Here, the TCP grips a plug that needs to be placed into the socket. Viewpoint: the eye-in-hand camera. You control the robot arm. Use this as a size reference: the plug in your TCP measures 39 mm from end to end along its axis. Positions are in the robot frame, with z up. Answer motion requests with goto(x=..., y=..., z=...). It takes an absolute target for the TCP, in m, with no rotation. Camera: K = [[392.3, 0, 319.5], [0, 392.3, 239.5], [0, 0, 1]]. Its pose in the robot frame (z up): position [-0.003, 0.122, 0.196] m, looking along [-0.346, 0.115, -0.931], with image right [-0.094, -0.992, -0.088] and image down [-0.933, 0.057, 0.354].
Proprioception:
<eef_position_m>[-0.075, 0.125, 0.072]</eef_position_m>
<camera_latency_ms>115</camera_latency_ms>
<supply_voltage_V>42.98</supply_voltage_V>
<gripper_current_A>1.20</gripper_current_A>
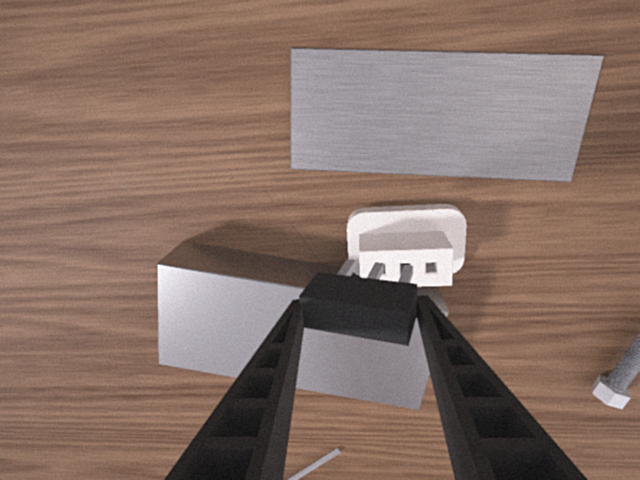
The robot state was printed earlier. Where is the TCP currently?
[-0.075, 0.125, 0.072]

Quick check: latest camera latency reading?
115 ms
